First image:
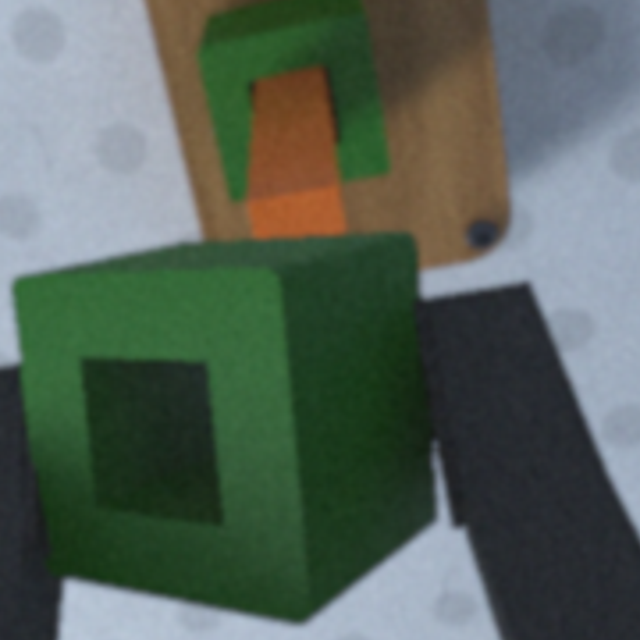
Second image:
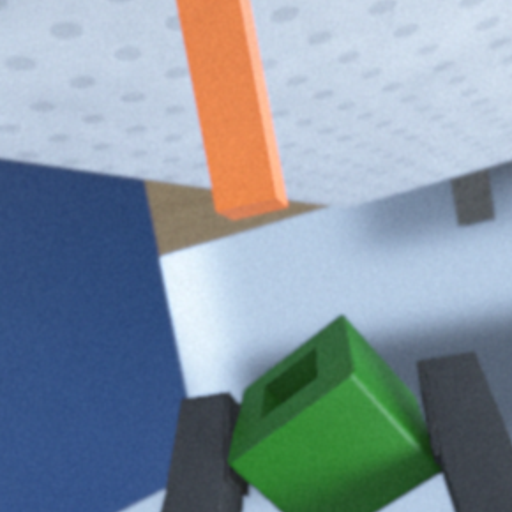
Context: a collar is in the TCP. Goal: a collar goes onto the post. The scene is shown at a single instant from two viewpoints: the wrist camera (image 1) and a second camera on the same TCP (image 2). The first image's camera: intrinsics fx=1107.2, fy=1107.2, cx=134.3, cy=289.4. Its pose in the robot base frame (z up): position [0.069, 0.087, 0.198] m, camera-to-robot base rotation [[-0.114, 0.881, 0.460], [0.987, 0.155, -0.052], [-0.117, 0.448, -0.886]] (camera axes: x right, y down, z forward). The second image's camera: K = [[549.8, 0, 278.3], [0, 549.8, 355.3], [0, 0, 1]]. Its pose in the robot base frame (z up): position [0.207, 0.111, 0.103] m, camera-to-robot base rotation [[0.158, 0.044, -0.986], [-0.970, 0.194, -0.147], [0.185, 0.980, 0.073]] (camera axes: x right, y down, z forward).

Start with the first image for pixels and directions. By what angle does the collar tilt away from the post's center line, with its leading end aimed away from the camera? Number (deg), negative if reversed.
17
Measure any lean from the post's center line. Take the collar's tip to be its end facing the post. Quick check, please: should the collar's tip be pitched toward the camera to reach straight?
Yes
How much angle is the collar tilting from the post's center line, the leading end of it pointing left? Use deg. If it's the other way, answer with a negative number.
-30
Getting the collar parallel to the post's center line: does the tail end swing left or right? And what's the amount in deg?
30° right
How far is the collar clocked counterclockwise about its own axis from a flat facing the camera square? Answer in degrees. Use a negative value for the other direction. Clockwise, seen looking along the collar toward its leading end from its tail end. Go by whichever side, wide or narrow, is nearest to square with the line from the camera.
-22
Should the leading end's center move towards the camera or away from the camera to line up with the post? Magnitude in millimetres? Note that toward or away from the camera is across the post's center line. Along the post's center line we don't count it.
0.8 mm towards
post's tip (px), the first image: x=299, y=234
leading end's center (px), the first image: x=298, y=375
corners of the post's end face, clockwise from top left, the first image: x=247, y=202, x=336, y=185, x=351, y=266, x=264, y=281
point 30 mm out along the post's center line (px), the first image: x=304, y=375
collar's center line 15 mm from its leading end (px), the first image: x=200, y=416
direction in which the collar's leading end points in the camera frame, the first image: [0.62, -0.16, 0.77]
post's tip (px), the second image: x=253, y=209
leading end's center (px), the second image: x=289, y=382
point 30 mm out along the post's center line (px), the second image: x=287, y=389
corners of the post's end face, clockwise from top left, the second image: x=216, y=211, x=276, y=197, x=288, y=207, x=233, y=219
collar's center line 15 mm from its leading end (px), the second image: x=345, y=441
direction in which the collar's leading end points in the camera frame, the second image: [-0.66, -0.70, -0.29]
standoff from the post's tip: 28.7 mm
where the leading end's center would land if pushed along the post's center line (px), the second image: x=256, y=207
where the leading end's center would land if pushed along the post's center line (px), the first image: x=294, y=241
